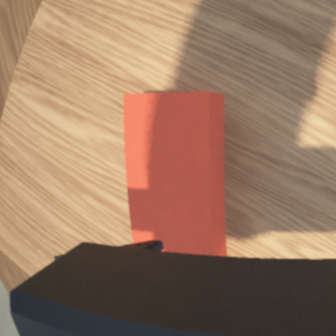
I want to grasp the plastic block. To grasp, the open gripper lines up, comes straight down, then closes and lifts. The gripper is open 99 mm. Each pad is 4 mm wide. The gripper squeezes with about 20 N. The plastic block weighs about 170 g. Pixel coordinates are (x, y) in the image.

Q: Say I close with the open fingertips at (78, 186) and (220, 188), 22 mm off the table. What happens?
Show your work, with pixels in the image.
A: Way in: clear.
The fingers overlap it by 13 mm from their tips.
Width at the pads: 49 mm
Once gripped, the pads press on it head-on.
Weight: about 170 g
Center of mass: (177, 187), 1 mm horizontally from the middle of where it's gripped
The pads can hold that.
Answer: It's held firmly, and lifts cleanly.
